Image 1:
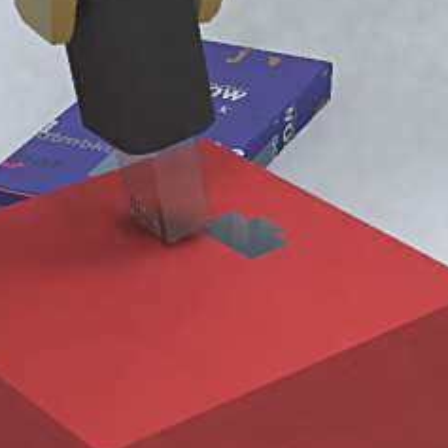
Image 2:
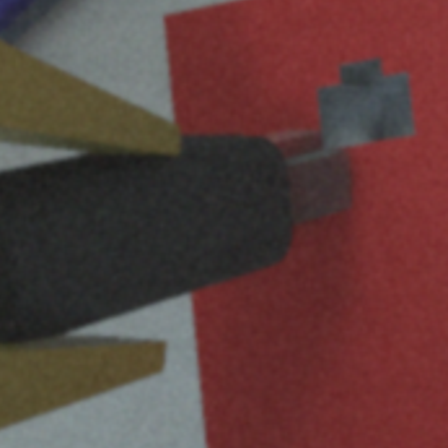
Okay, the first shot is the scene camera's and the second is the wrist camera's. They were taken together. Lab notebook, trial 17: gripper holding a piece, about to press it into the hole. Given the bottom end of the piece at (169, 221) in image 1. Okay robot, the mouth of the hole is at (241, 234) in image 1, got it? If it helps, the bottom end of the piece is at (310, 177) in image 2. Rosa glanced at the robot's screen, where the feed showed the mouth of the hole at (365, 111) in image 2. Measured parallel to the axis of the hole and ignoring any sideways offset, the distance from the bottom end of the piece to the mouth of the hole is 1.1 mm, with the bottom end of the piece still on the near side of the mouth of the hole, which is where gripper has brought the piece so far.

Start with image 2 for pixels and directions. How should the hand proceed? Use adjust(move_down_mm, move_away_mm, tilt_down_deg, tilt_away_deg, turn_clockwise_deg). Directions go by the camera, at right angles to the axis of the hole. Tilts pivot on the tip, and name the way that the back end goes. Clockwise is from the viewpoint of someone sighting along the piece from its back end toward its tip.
adjust(-7.9, -6.2, -10, -5, -9)
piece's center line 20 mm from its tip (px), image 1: (142, 90)
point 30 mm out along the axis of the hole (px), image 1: (247, 29)
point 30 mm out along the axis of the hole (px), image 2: (213, 98)
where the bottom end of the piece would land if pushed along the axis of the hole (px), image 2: (315, 177)
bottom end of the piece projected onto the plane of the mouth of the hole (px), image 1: (168, 228)
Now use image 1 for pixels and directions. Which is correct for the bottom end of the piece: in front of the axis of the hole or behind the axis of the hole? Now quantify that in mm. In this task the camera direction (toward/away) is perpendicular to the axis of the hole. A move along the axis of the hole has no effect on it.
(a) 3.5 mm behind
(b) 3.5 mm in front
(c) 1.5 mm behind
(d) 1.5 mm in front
c
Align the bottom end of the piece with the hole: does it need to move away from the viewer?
no
